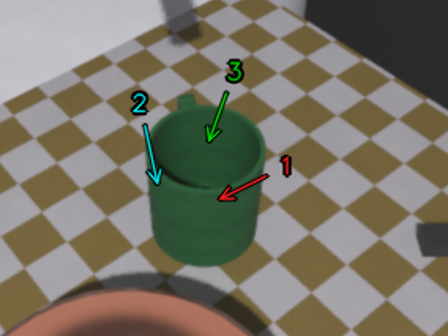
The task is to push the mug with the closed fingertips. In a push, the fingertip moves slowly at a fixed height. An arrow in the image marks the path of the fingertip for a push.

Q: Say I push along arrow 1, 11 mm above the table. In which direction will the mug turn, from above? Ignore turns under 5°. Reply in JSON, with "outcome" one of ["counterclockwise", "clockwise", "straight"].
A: {"outcome": "straight"}
